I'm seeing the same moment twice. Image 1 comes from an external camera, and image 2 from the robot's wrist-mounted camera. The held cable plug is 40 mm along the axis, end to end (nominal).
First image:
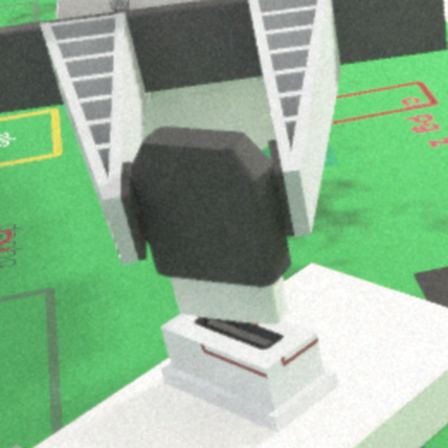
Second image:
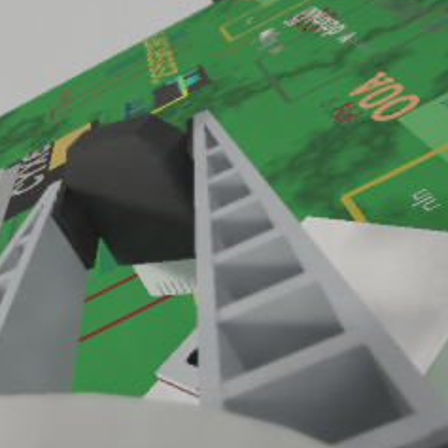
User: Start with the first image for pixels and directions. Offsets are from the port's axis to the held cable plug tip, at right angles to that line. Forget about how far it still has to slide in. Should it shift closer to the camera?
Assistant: No
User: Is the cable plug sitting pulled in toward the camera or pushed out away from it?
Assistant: Pulled in toward the camera, 13.2 mm.
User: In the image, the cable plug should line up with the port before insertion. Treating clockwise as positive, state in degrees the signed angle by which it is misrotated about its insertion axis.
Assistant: -18°
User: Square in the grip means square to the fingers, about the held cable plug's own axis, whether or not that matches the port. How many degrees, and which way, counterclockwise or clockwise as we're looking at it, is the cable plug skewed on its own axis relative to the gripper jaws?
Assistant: 29 degrees clockwise
